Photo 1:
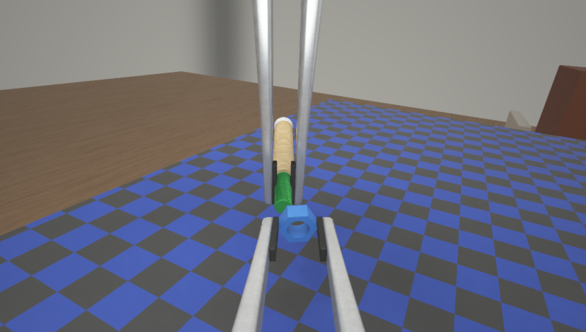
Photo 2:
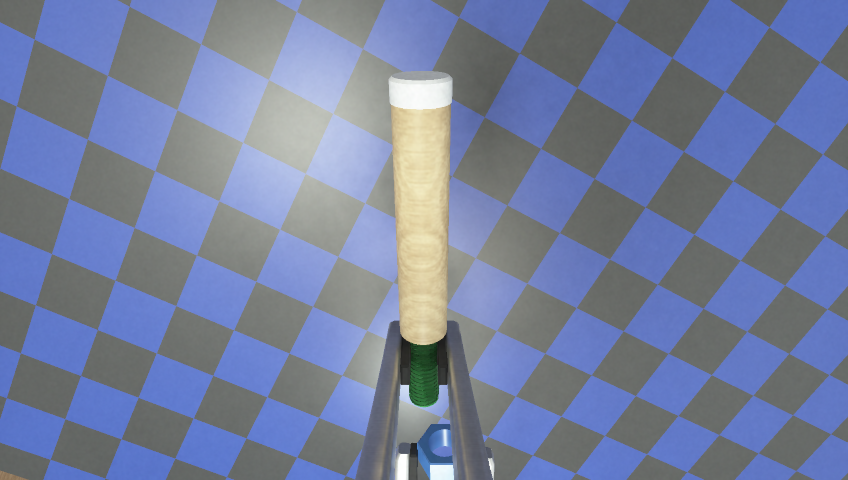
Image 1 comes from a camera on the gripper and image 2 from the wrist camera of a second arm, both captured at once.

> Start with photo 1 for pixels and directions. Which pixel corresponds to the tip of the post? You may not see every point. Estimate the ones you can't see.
(283, 207)

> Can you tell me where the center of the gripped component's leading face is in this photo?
(296, 217)

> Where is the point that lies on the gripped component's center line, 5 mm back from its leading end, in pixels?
(297, 226)

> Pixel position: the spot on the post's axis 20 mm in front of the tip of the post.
(283, 241)

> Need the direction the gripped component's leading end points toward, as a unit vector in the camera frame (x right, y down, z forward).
[-0.06, -0.54, 0.84]

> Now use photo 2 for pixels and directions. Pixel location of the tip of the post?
(424, 396)

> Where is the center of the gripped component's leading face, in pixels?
(444, 442)

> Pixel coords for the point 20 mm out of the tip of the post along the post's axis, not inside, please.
(424, 447)

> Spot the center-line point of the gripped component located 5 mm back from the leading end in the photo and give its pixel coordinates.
(444, 455)

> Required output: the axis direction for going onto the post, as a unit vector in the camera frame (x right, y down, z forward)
[-0.01, -0.88, -0.47]

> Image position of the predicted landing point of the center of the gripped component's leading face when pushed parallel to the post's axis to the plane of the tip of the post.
(444, 410)

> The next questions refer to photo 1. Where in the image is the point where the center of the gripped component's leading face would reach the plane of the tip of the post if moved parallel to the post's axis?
(295, 198)

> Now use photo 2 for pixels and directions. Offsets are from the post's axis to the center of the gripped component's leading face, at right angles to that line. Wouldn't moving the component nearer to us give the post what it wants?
No

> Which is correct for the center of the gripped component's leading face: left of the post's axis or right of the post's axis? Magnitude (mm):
5.4 mm right

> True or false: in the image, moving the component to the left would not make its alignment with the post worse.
True

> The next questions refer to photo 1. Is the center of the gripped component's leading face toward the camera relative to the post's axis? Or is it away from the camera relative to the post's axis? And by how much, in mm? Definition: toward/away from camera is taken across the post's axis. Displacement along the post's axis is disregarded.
4.6 mm toward

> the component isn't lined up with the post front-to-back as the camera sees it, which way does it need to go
back, away from the camera
